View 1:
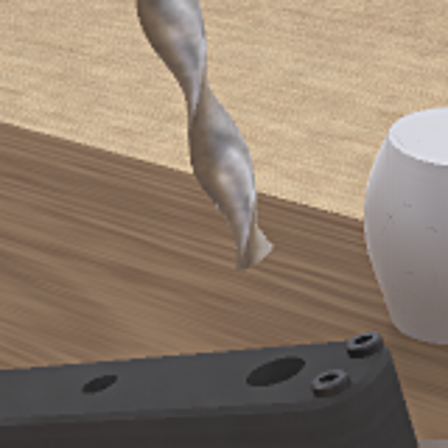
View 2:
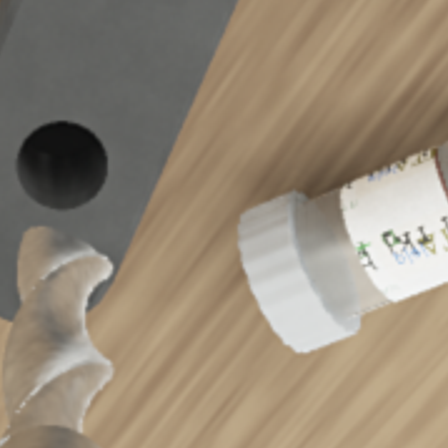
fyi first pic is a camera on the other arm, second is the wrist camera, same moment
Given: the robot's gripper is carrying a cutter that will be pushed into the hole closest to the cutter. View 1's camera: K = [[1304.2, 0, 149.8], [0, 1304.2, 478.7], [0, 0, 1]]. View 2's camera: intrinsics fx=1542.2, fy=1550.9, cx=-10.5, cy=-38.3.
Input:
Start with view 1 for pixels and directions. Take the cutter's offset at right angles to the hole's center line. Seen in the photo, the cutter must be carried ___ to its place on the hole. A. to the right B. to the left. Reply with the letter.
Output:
B
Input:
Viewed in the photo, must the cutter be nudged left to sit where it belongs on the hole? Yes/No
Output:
Yes
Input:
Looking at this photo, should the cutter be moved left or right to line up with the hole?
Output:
It should be moved left.
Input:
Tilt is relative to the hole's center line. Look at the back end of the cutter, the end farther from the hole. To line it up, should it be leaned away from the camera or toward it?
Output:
Away
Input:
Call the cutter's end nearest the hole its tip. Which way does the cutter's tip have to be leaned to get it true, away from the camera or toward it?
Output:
Toward
